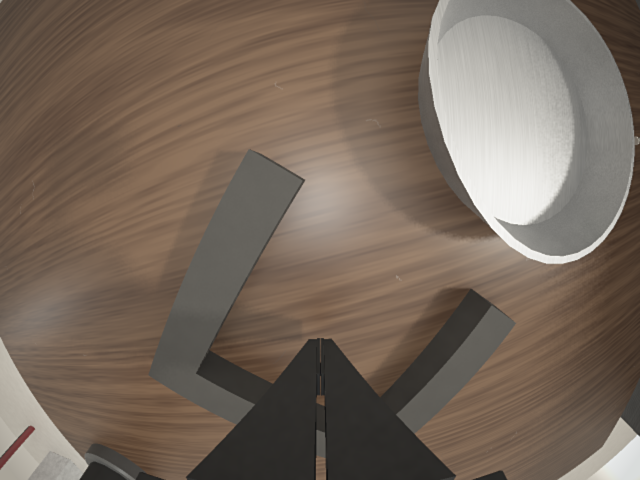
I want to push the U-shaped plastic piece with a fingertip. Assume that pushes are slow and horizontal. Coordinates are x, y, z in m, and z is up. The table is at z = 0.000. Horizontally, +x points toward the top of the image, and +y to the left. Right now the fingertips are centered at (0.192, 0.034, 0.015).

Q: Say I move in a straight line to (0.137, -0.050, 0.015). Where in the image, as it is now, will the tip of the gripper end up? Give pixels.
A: (456, 408)

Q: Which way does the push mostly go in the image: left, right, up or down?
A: right

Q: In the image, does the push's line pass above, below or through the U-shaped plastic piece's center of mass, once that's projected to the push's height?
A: Above it

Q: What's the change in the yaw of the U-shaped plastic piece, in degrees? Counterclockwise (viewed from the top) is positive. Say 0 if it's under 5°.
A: -7

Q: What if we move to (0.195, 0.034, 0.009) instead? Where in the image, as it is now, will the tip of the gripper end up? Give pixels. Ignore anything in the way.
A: (320, 336)
